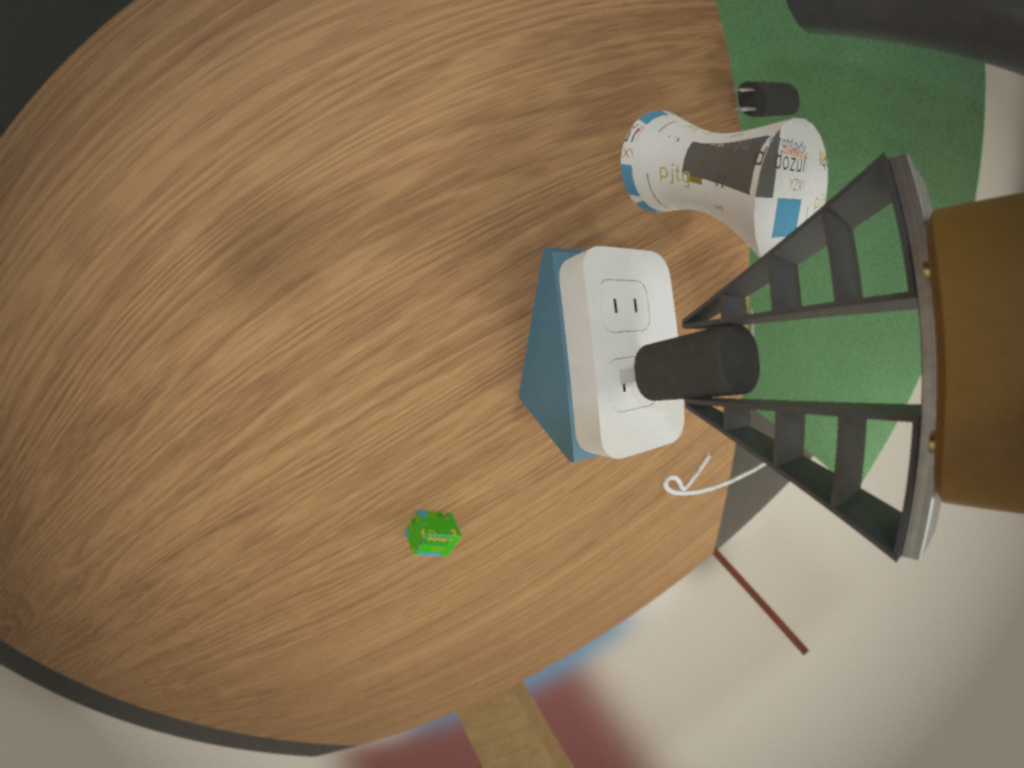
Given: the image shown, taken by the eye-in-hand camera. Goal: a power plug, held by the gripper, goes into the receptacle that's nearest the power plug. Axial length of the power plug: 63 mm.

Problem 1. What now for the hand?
Swing the power plug's tail end 4.3° down in the image and 5.0° farther from the camera, pivoting on its tip. Turn it 4.2° counterclockwise, as seen from its tail end. Shift the power plug 3.2 mm down in the image and 4.0 mm farther from the camera. Then guide it straight in.
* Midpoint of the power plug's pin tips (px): [632, 375]
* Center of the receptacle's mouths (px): [634, 382]
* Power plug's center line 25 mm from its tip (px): [668, 370]
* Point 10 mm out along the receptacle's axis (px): [648, 382]
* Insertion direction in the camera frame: [-0.44, 0.02, 0.90]
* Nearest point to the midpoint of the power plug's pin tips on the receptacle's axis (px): [638, 382]
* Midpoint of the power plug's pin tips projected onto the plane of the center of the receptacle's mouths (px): [627, 376]
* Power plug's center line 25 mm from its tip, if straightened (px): [672, 374]
